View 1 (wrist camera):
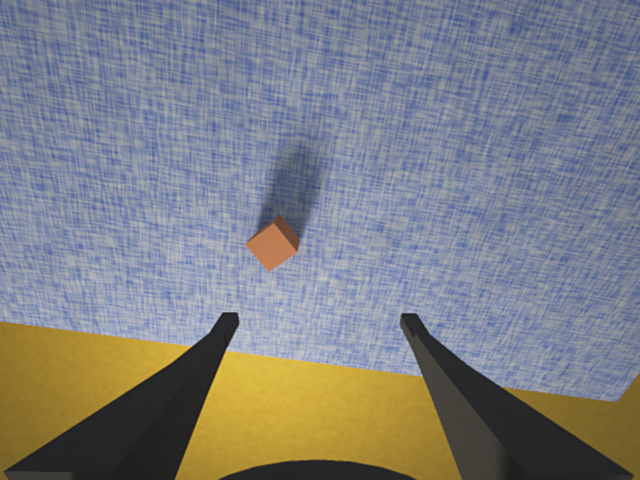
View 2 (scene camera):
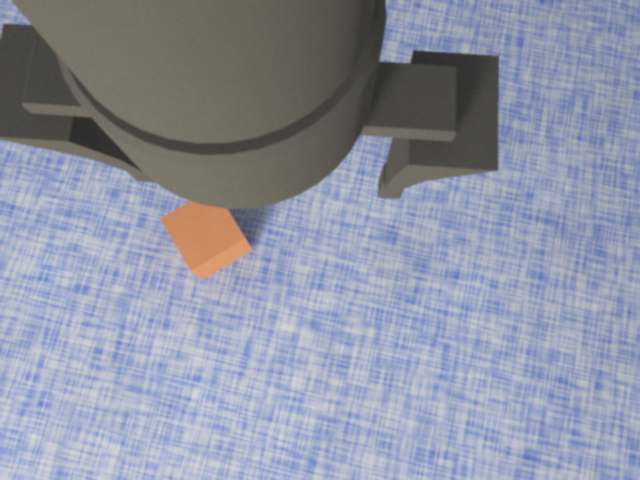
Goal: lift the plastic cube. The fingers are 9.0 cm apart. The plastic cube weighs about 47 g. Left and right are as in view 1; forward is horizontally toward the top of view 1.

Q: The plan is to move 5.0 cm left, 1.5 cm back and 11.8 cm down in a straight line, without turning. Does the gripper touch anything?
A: No.
